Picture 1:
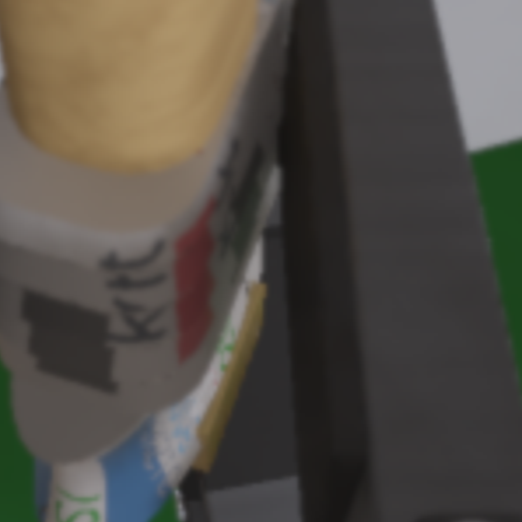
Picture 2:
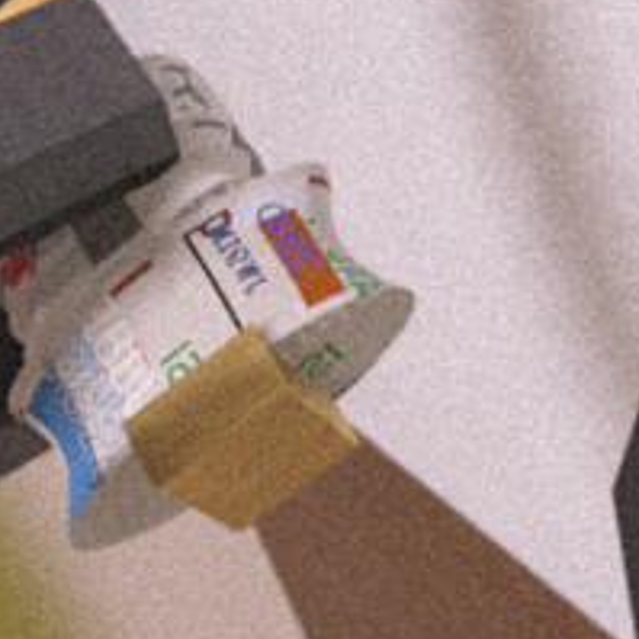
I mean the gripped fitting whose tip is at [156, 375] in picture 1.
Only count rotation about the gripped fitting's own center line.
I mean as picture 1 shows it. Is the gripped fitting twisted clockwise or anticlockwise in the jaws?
clockwise
